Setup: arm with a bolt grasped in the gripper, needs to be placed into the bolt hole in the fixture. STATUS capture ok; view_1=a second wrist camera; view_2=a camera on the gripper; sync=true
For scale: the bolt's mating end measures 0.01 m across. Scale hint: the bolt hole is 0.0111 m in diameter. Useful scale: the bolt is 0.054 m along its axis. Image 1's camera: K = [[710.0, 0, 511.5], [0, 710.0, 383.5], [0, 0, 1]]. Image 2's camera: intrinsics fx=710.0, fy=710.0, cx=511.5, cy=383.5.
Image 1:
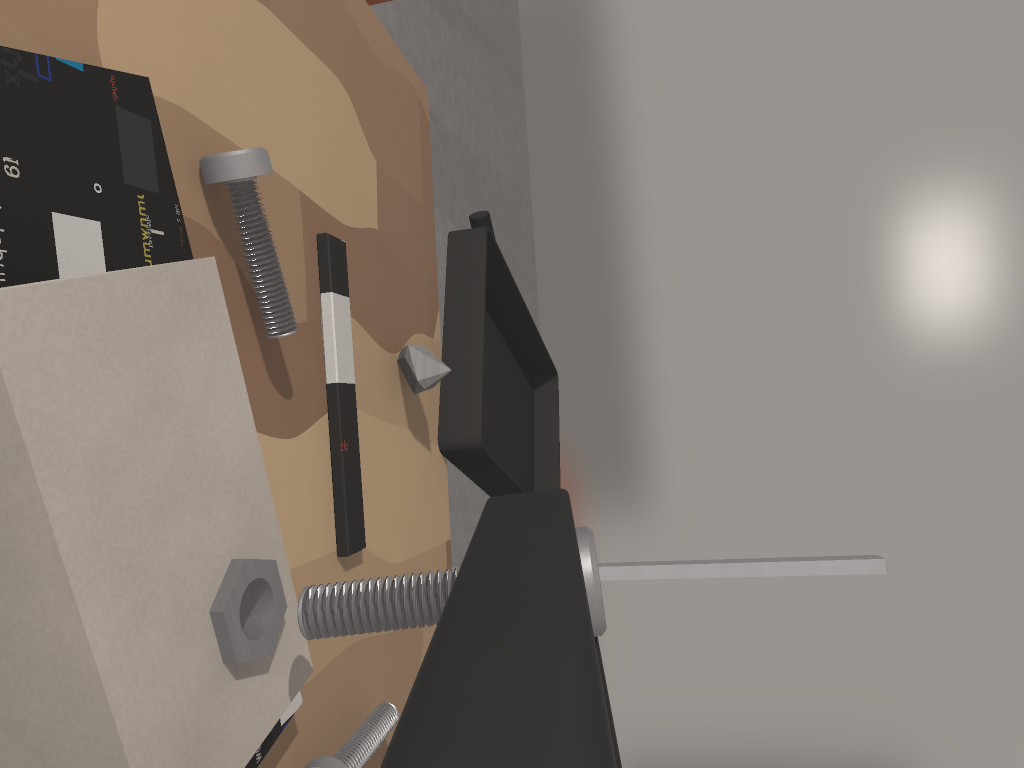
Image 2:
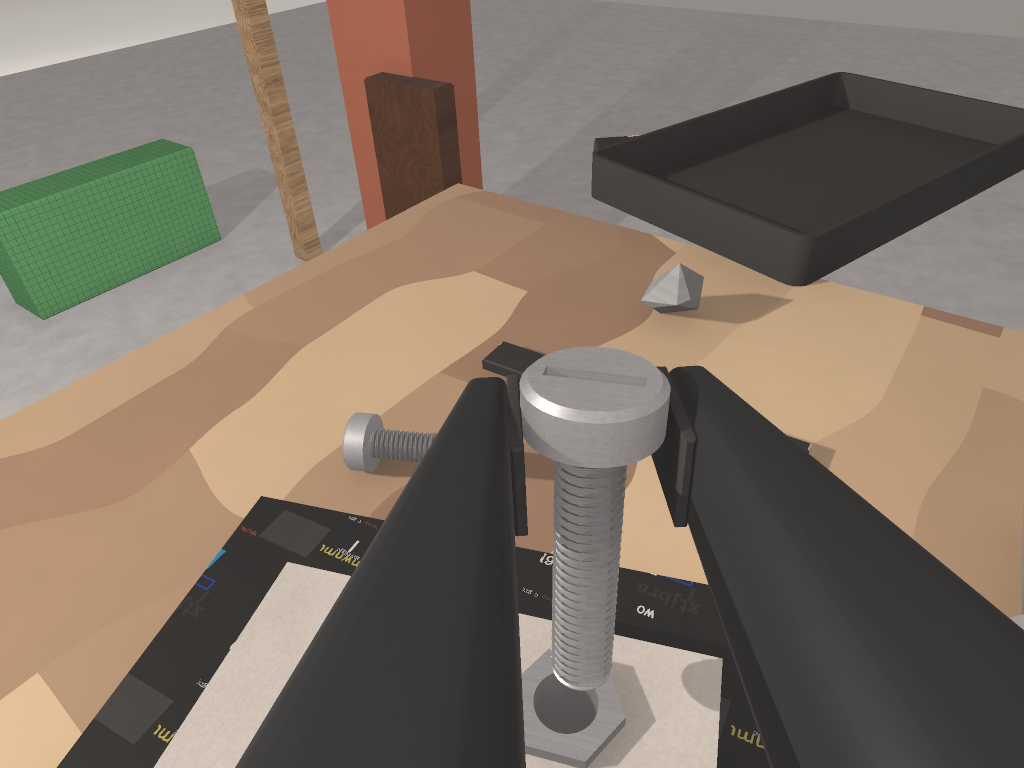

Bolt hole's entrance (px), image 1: [257, 608]
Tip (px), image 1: [307, 612]
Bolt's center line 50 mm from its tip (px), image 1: [575, 581]
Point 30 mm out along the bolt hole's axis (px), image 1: [409, 606]
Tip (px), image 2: [581, 666]
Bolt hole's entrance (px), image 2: [565, 701]
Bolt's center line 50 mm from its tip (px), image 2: [593, 405]
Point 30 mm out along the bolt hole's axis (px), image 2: [567, 594]
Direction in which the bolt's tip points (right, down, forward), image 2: [0.02, 0.87, 0.49]
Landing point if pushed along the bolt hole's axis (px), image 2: [580, 694]
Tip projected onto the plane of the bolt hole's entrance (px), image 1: [265, 613]

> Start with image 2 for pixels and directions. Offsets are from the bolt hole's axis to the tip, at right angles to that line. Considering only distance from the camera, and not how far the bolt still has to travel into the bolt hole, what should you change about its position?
Move it closer to the camera

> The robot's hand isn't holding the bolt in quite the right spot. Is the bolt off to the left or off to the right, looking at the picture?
It's off to the right.

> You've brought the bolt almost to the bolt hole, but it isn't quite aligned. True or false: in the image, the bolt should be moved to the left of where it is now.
True

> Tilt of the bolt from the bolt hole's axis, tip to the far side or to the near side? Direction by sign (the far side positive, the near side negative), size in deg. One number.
-8

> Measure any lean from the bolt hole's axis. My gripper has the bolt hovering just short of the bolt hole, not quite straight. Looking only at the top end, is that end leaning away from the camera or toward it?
Away from the camera.

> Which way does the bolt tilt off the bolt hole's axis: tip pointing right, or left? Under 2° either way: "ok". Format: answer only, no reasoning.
ok

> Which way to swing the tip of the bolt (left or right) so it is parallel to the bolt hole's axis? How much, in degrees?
Right, 1°

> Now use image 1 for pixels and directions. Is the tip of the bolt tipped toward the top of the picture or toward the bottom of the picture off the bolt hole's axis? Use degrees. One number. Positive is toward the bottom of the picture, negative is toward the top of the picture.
5
